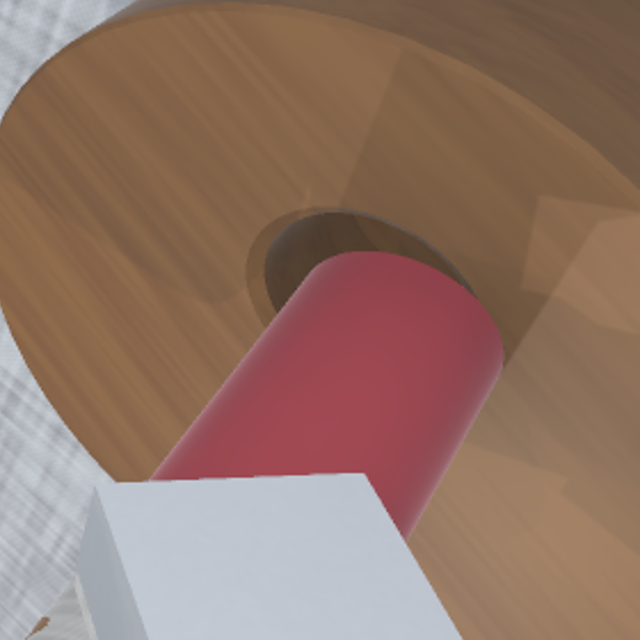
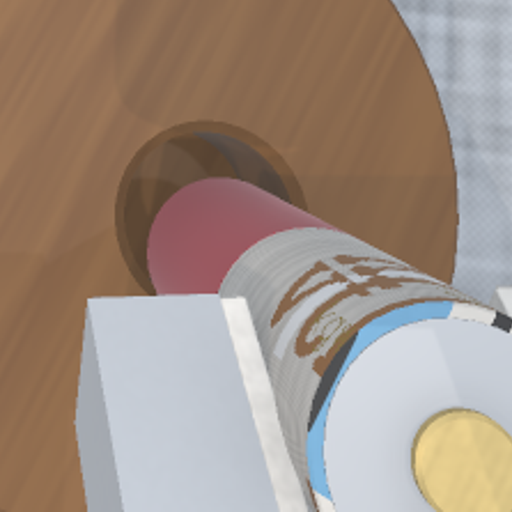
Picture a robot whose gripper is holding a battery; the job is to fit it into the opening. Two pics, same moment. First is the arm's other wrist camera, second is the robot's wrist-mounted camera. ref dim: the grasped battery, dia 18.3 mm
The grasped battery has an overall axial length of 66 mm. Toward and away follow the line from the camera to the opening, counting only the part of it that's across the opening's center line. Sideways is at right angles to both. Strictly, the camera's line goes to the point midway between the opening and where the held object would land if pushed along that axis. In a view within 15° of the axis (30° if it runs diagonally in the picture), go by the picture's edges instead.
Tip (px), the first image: [397, 326]
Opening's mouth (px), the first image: [357, 307]
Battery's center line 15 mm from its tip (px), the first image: [336, 417]
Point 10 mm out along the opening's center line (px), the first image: [312, 358]
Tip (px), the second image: [224, 257]
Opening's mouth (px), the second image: [211, 220]
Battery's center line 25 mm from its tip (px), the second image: [281, 306]
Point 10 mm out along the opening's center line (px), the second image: [234, 229]
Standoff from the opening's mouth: 0.8 mm
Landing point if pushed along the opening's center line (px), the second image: [222, 256]
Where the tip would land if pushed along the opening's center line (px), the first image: [400, 322]
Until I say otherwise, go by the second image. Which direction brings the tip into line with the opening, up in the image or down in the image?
Up
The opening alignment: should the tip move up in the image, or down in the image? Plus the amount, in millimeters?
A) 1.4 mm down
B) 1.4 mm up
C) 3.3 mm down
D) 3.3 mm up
D
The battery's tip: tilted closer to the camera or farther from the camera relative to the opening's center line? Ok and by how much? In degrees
1° farther
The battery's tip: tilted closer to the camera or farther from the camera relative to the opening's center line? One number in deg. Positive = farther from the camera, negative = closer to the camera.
1
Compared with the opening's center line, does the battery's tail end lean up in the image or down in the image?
Down
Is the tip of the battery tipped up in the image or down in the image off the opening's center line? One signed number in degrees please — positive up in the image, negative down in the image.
4
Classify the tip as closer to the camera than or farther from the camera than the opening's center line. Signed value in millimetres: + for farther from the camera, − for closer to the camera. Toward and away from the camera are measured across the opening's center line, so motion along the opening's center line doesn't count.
2.5
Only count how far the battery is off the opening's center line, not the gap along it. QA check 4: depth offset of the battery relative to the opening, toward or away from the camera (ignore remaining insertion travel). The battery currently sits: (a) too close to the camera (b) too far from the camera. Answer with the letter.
b
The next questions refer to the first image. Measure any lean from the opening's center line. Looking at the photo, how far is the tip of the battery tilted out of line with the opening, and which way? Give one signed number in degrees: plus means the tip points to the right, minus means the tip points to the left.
-4°
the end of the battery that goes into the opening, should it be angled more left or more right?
right
